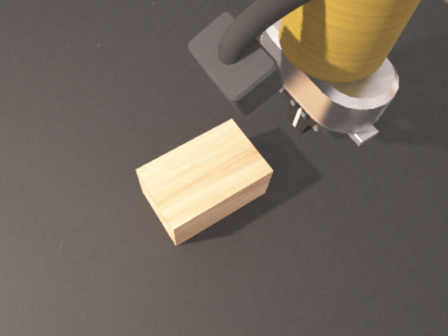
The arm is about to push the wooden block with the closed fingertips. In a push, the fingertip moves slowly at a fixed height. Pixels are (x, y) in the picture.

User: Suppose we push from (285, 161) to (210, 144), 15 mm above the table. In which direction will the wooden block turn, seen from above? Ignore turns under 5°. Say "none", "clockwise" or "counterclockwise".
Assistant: counterclockwise
